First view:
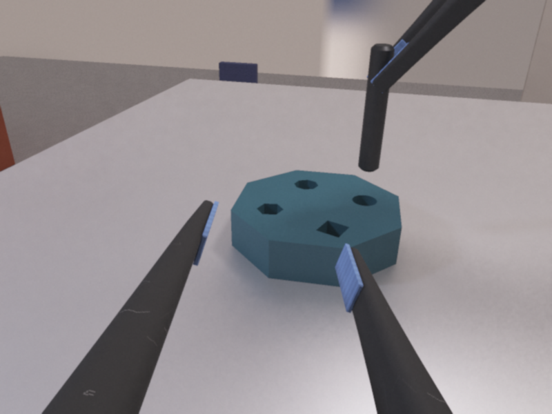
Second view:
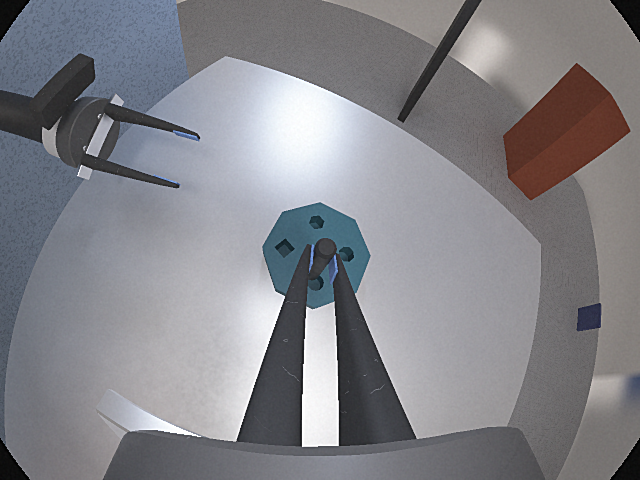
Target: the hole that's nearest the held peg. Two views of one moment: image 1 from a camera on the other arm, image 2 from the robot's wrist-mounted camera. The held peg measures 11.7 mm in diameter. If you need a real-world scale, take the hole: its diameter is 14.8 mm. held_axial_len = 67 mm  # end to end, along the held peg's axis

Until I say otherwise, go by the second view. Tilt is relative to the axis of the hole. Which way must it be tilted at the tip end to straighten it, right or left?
left
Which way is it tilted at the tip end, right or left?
right
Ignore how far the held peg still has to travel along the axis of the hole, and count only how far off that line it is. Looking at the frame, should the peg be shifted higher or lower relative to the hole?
Lower
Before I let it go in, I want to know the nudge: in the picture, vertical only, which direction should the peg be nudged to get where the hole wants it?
Down
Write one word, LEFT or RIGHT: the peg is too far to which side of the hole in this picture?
LEFT
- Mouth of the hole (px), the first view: (364, 200)
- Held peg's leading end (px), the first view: (368, 168)
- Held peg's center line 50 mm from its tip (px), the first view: (378, 79)
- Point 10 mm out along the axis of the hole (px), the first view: (366, 185)
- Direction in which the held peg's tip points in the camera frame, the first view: [-0.01, 0.87, 0.49]
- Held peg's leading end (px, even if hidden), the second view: (311, 273)
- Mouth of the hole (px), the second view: (315, 282)
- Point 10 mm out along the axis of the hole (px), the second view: (317, 280)
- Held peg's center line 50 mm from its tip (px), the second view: (321, 256)
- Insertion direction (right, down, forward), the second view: [-0.19, 0.32, 0.93]
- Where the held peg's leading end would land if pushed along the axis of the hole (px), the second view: (307, 278)
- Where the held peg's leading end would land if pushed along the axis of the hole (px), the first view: (364, 206)
